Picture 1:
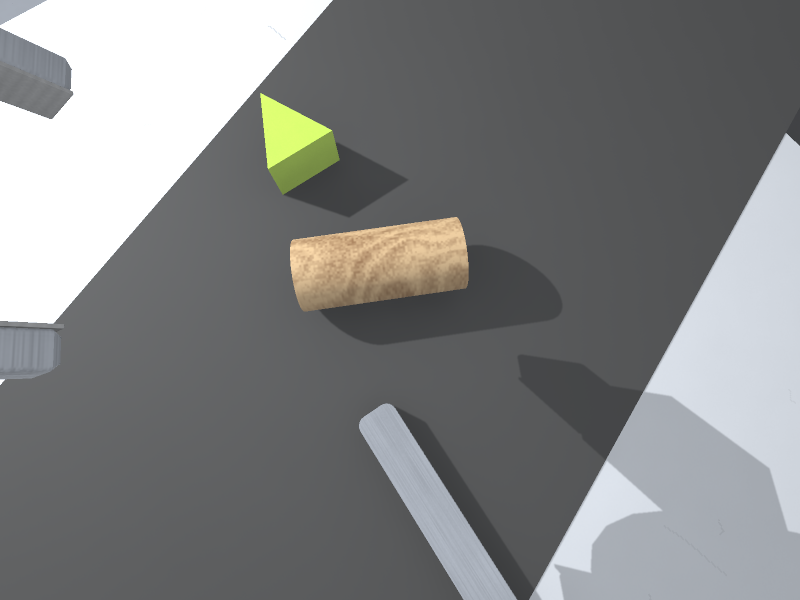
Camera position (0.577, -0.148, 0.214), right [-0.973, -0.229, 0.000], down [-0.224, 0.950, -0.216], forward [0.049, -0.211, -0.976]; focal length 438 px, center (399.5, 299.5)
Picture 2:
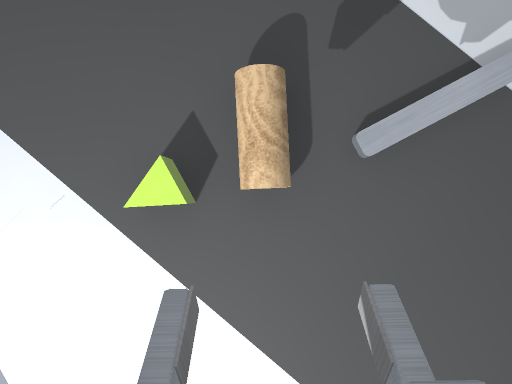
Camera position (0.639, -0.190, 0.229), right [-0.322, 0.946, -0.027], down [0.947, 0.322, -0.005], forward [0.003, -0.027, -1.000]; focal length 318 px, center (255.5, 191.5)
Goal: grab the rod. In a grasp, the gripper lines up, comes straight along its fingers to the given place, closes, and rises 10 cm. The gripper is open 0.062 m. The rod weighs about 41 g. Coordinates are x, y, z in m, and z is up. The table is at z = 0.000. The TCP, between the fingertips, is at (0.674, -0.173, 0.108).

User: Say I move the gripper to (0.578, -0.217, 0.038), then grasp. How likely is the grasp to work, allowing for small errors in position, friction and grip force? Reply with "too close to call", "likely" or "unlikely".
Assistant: unlikely

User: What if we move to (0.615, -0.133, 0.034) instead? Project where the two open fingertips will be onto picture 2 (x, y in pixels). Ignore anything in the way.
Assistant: (315, 187) and (418, 184)

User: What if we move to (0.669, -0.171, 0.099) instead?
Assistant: (210, 281) and (363, 277)
